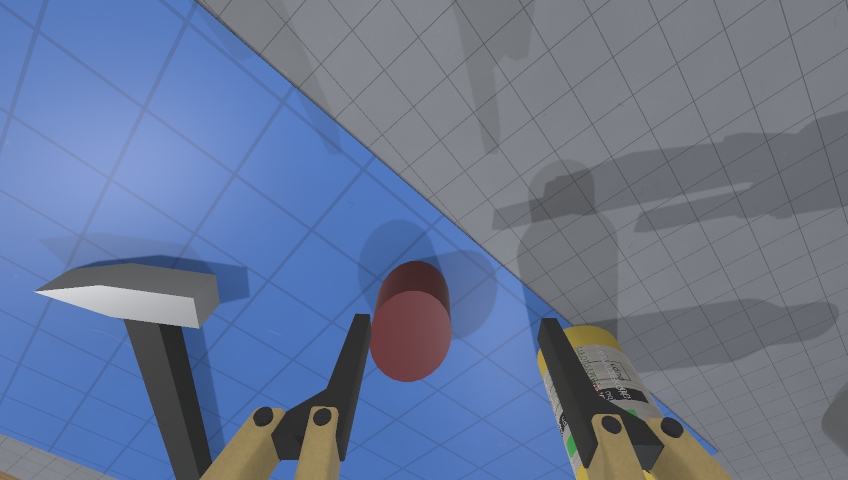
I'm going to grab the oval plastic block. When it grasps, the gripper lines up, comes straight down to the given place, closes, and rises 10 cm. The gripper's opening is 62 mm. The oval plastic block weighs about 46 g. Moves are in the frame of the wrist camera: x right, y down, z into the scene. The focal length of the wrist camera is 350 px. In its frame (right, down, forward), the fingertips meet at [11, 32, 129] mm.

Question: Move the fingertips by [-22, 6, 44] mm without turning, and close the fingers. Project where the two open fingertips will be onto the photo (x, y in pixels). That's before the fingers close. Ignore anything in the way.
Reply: [339, 316] and [464, 318]

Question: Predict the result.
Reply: It's held firmly, and lifts cleanly.

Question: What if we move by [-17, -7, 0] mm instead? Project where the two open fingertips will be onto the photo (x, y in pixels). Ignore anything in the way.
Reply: [325, 307] and [493, 310]

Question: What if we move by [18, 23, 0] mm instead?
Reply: [420, 387] and [588, 391]

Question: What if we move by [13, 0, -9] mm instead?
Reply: [405, 331] and [586, 335]

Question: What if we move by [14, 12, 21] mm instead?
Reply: [411, 341] and [556, 345]
